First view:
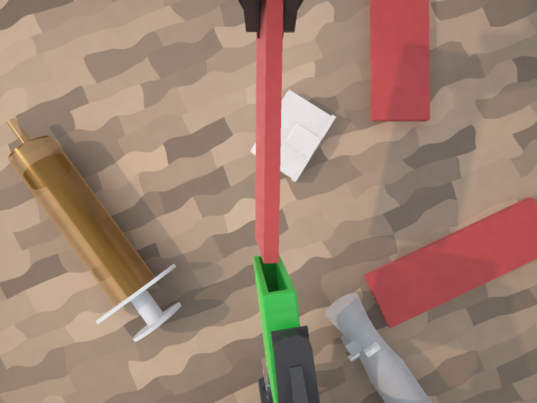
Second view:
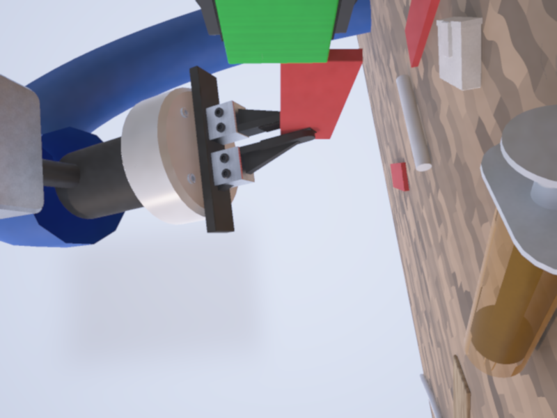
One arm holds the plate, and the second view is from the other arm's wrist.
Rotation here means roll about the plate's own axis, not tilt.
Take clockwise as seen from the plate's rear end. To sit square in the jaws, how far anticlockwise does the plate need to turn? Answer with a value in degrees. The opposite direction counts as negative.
-7
